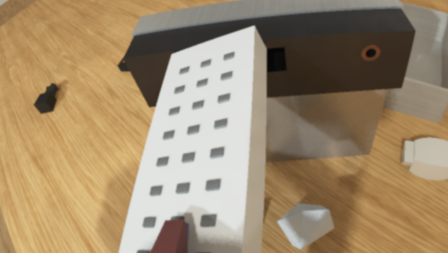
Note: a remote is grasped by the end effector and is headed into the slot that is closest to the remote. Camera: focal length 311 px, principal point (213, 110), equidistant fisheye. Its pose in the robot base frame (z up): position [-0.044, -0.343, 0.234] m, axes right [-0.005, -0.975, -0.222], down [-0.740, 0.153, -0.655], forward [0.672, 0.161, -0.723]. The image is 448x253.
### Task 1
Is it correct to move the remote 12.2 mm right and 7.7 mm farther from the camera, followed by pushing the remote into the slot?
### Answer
No. Swing the remote's back end 3° closer to the camera, pivoting on its tip. Twist it 15° clockwise, as seen from its back end. Then make that move, and slide it straight in.
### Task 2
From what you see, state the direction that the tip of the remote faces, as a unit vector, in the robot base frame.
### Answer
[0.99, -0.13, 0.05]
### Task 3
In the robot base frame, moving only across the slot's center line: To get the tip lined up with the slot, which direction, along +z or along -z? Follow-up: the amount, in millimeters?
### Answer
-z, 10.7 mm
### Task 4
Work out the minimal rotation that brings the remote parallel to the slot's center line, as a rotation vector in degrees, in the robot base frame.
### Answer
[0, 3, 1]
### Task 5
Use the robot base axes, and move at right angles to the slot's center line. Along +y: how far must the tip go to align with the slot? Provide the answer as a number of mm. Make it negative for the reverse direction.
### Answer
-9.6
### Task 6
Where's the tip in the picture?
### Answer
(217, 50)
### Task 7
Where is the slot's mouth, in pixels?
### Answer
(240, 63)
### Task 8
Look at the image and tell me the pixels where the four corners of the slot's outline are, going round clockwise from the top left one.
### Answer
(193, 56), (284, 46), (286, 70), (200, 78)
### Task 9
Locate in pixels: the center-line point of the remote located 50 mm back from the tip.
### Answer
(204, 133)
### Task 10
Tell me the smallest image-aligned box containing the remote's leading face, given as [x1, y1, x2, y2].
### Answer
[171, 25, 266, 72]
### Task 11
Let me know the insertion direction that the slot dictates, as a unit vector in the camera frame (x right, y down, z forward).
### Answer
[0.10, -0.75, 0.65]
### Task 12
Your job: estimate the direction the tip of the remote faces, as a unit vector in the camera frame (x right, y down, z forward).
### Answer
[0.11, -0.78, 0.61]
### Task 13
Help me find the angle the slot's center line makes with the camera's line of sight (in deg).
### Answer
40°
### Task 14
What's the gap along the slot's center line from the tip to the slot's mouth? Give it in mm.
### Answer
1.2 mm
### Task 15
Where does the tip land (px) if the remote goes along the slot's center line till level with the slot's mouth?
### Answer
(218, 49)
